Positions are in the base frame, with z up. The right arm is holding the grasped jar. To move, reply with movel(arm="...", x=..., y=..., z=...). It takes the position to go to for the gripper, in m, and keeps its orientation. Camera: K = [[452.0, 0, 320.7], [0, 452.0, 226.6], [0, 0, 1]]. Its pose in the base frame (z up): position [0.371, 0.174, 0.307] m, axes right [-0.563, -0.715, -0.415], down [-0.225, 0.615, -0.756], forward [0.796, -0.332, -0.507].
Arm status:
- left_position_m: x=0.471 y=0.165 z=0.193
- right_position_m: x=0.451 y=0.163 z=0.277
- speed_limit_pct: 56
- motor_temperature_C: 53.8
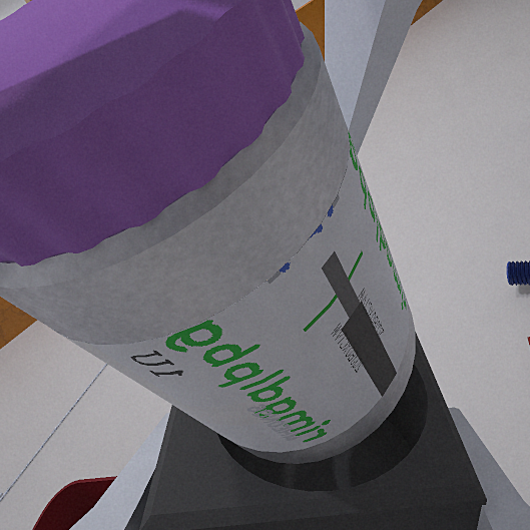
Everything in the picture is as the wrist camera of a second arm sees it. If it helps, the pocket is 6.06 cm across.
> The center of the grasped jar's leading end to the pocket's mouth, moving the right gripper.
movel(arm="right", x=0.450, y=0.167, z=0.263)
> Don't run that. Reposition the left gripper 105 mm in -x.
movel(arm="left", x=0.366, y=0.165, z=0.193)
